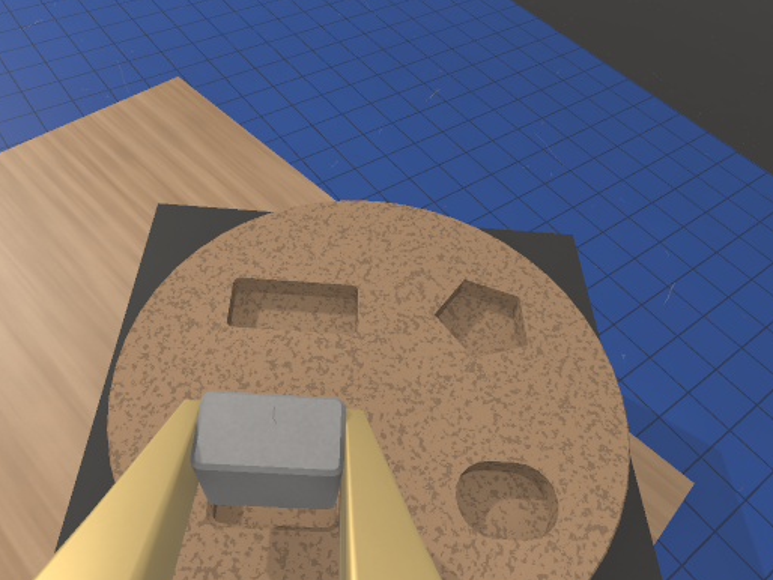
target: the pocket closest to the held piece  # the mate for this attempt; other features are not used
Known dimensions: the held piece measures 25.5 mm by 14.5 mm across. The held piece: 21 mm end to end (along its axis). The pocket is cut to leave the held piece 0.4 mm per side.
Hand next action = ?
It's lined up and straight, so guide it straight in.
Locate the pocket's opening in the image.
(276, 488)
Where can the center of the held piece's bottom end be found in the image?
(274, 472)
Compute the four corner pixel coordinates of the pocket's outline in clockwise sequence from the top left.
(220, 451), (338, 457), (335, 526), (209, 521)
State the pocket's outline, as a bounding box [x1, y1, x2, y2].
[209, 451, 338, 526]
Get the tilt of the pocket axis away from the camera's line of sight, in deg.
18°
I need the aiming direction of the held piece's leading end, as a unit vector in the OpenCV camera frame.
[-0.08, 0.54, 0.84]
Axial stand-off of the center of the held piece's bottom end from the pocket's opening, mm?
10.3 mm
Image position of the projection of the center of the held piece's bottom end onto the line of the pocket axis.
(275, 472)
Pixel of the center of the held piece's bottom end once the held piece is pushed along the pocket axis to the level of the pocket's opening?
(276, 488)
